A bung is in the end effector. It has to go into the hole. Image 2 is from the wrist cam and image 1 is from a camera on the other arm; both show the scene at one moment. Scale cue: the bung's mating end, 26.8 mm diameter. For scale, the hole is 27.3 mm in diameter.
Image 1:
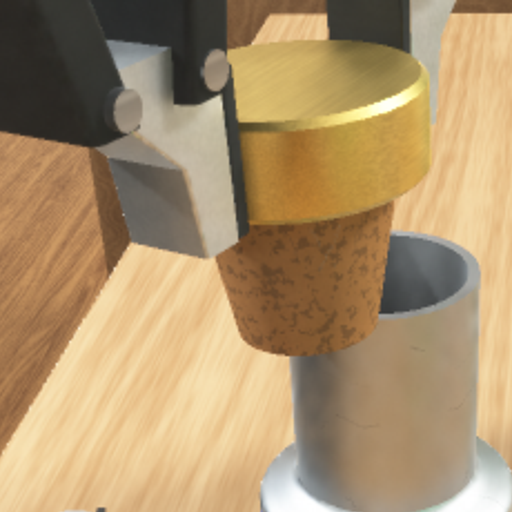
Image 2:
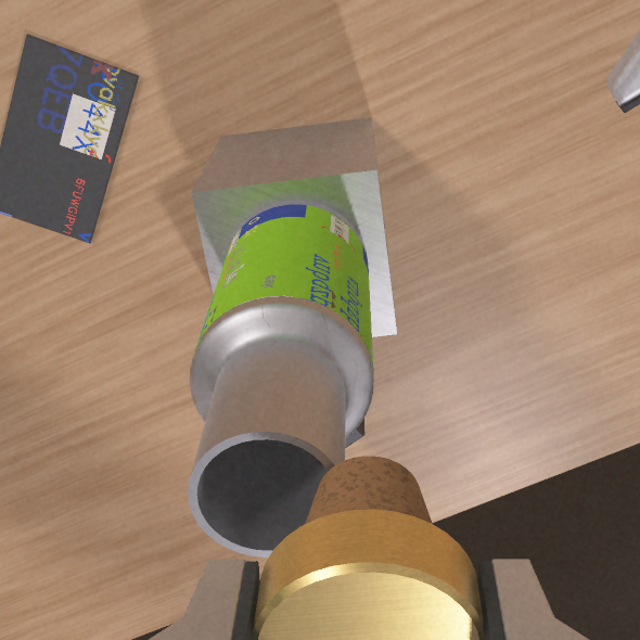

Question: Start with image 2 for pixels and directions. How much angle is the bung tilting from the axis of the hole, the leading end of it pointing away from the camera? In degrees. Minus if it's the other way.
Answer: -2
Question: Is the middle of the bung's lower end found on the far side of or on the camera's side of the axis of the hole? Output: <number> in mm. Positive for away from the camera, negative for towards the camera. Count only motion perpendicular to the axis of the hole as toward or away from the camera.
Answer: -1.4
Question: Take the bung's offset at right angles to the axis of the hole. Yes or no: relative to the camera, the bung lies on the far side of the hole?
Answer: No
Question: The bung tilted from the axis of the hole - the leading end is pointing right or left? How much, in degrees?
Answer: right, 1°
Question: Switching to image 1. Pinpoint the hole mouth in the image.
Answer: [381, 272]
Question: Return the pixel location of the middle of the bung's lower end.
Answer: [308, 323]
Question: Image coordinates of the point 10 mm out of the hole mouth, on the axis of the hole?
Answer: [380, 212]
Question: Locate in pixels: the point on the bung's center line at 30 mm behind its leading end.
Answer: [290, 121]
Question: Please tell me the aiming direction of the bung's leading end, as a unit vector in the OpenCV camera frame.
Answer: [0.08, 0.82, 0.57]
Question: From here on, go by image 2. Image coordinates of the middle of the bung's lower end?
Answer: [368, 497]
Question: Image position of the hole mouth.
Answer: [266, 496]
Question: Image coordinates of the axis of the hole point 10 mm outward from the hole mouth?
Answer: [261, 532]
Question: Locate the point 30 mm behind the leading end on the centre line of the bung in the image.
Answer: [368, 624]
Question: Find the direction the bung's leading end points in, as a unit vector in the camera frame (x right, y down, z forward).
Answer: [0.00, -0.43, 0.90]
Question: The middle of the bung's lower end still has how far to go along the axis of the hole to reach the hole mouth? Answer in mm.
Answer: 0.6 mm
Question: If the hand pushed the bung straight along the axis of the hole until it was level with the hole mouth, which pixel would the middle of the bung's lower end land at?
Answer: [368, 495]
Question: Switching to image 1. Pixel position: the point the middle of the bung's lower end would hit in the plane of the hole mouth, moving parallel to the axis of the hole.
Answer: [308, 327]
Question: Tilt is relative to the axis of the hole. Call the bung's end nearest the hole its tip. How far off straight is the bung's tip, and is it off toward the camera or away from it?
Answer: 2°, toward the camera
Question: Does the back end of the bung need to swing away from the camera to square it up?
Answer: No
